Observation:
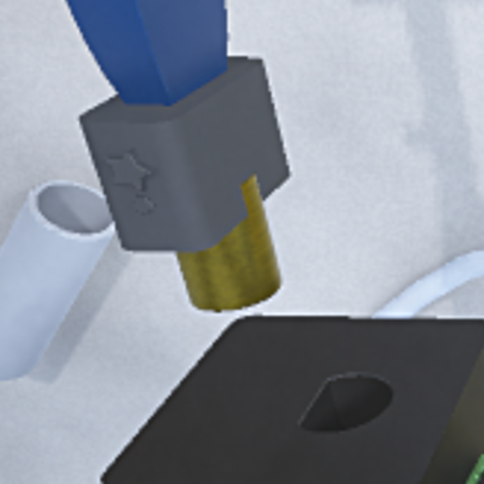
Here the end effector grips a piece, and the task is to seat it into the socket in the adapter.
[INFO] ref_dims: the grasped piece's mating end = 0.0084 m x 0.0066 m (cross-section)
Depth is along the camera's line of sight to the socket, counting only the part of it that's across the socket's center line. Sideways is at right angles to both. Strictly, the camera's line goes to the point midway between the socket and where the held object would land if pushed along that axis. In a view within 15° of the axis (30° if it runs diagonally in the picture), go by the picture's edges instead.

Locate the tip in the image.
(235, 291)
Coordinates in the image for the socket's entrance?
(342, 401)
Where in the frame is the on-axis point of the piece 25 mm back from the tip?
(163, 34)
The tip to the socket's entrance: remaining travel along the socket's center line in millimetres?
13.3 mm
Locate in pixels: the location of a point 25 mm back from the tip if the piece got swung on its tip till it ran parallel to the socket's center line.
(153, 39)
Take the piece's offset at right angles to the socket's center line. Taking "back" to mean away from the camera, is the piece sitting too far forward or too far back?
too far back
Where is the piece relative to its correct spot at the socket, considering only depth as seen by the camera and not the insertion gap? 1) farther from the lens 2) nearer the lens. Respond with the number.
1
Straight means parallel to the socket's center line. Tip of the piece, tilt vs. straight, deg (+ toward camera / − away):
2°
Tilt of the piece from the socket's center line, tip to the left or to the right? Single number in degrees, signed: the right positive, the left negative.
-2
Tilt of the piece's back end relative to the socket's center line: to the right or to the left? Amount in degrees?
Right, 2°
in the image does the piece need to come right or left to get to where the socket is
right
